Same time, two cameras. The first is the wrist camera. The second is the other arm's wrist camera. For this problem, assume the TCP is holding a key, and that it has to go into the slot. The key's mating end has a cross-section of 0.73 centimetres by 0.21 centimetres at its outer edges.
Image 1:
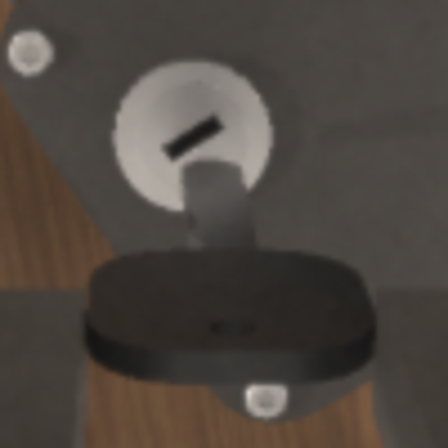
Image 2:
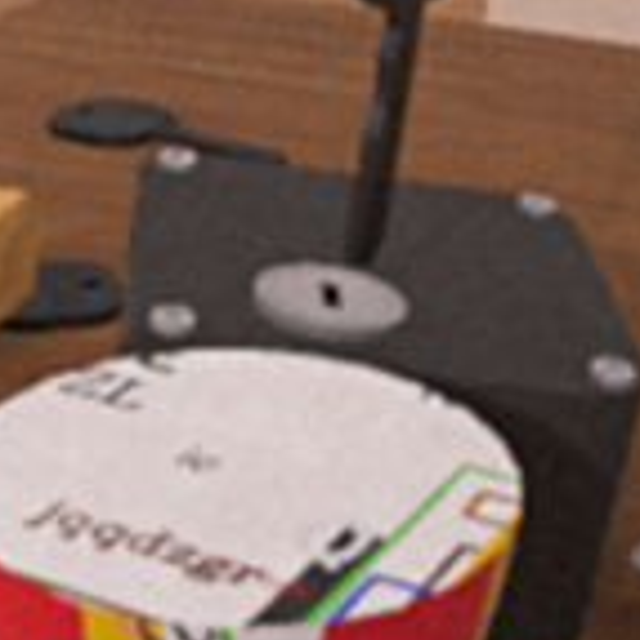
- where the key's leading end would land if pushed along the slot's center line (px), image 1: (207,156)
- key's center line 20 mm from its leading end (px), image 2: (386,108)
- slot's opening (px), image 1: (192,138)
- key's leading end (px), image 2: (359,264)
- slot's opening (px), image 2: (330,295)
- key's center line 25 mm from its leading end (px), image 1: (218,237)

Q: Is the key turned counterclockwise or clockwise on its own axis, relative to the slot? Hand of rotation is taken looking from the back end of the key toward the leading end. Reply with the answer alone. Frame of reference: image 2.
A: clockwise
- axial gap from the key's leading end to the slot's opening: 4 mm

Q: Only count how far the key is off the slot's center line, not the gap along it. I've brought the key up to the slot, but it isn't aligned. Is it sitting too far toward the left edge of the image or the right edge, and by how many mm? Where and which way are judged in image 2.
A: The right edge, 3 mm

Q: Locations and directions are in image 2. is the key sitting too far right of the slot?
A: yes
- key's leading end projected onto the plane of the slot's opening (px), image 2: (353,297)
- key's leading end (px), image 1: (208,167)

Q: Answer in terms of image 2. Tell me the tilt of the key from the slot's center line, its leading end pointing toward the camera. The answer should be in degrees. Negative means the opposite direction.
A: 0
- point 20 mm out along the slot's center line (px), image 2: (356,141)
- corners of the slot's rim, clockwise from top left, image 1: (160,146), (214,112), (225,129), (171,162)
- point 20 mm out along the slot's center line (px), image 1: (198,188)
